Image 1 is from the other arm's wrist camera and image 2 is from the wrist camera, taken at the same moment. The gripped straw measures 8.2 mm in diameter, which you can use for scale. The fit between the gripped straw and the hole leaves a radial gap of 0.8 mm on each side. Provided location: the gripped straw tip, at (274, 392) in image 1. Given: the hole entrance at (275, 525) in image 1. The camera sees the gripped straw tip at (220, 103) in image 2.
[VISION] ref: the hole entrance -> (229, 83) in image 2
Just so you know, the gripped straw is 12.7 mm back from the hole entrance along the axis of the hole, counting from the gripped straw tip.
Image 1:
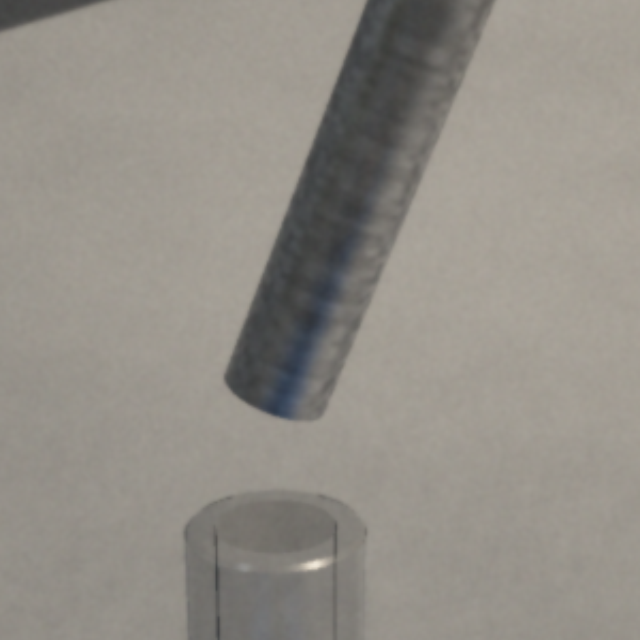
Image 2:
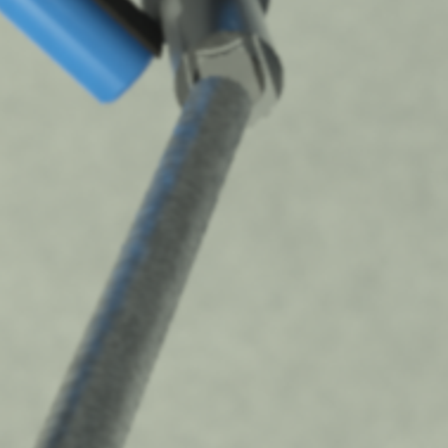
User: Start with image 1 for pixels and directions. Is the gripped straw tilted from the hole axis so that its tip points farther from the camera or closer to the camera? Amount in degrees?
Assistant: Farther, 5°
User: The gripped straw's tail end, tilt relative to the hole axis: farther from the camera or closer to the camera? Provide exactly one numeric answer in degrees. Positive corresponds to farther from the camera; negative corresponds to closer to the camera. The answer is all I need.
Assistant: -5
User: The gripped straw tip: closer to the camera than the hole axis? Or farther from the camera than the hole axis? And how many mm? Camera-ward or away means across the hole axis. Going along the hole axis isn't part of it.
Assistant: Closer, 3.3 mm
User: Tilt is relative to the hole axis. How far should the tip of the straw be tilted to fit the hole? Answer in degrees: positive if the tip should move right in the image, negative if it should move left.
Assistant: +20°
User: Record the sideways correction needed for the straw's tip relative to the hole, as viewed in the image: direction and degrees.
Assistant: Right, 20°
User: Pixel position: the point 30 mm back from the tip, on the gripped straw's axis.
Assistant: (423, 19)
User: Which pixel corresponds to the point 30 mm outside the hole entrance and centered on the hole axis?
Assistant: (272, 159)
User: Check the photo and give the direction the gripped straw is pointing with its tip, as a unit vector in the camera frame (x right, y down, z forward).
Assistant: [-0.36, 0.87, 0.33]
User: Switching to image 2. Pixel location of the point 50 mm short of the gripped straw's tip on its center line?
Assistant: (114, 360)
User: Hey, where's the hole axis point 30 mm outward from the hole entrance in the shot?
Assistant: (253, 174)
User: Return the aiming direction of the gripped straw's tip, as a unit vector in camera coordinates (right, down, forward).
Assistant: [0.35, -0.62, 0.70]
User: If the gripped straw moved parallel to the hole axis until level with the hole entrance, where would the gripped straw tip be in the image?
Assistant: (211, 68)
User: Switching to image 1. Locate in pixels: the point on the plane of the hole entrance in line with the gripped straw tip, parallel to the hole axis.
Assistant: (276, 543)
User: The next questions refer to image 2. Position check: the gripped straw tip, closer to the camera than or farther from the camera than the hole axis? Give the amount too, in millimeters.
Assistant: Closer, 2.8 mm
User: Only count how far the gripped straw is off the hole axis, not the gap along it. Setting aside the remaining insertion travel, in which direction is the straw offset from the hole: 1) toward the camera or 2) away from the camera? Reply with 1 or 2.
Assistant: 1
